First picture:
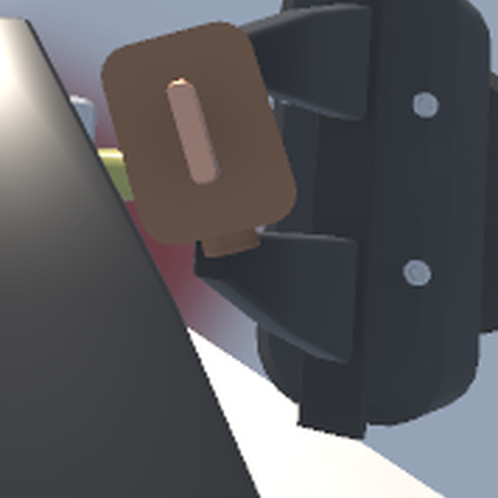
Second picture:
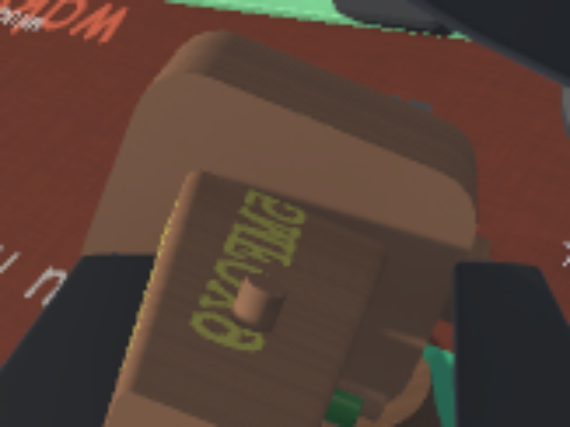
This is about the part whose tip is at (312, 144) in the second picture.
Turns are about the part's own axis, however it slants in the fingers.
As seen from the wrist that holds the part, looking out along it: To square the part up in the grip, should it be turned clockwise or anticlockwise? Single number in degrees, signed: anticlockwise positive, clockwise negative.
21
